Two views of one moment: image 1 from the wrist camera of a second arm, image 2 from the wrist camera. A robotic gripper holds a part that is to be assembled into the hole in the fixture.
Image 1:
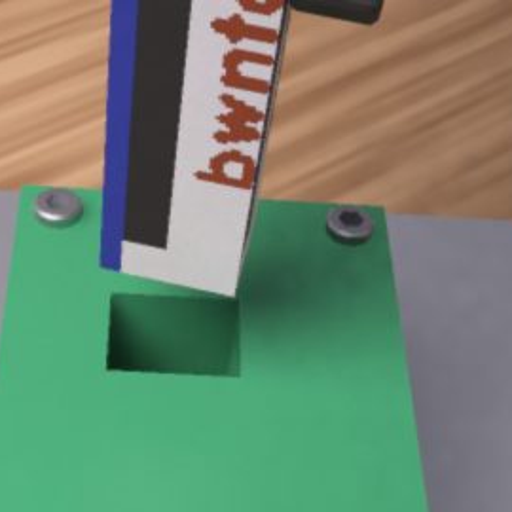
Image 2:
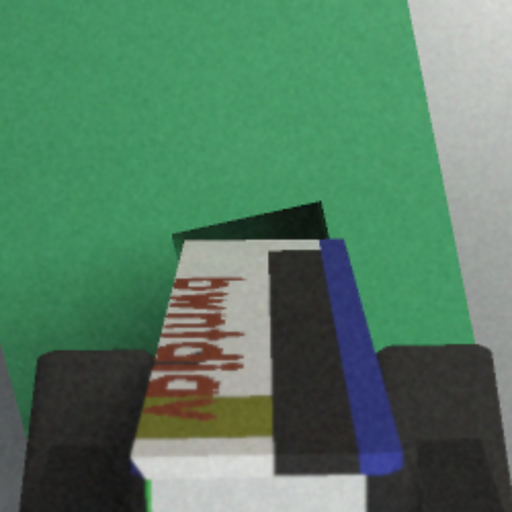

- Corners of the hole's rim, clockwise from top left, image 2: [171, 234], [321, 200], [346, 318], [199, 350]
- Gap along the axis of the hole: 14.8 mm
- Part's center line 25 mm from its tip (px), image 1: [198, 63]
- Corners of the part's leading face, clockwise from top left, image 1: [131, 211], [243, 235], [226, 295], [109, 269]
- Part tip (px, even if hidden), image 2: [265, 298]
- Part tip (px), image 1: [177, 252]
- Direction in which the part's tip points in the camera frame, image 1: [-0.08, 0.62, 0.78]
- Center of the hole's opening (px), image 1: [174, 333]

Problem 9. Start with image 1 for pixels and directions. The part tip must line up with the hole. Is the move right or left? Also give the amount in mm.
Right, 0.5 mm
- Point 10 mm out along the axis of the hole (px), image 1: [179, 276]

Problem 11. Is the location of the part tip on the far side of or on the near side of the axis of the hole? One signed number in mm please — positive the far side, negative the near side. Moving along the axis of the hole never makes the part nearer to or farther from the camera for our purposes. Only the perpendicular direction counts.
-1.2

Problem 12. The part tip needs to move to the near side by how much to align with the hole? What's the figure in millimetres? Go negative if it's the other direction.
-1.2
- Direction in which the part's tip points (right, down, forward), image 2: [-0.04, -0.22, 0.98]

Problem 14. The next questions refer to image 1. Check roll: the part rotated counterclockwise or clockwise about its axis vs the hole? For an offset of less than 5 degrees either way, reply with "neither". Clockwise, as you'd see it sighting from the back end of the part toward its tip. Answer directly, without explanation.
Clockwise

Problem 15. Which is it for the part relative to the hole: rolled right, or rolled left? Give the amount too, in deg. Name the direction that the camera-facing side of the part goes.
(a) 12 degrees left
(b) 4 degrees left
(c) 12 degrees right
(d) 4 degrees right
a
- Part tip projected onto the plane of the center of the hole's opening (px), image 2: [262, 265]
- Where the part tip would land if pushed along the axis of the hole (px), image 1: [169, 340]
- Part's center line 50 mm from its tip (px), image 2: [267, 501]
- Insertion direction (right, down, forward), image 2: [-0.05, -0.21, 0.98]
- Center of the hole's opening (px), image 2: [259, 276]
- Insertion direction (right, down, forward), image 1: [-0.07, 0.61, 0.79]

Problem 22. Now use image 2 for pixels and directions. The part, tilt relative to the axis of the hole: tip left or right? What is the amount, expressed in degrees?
Right, 1 degree

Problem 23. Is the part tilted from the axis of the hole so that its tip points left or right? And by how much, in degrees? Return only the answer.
Right, 1 degree
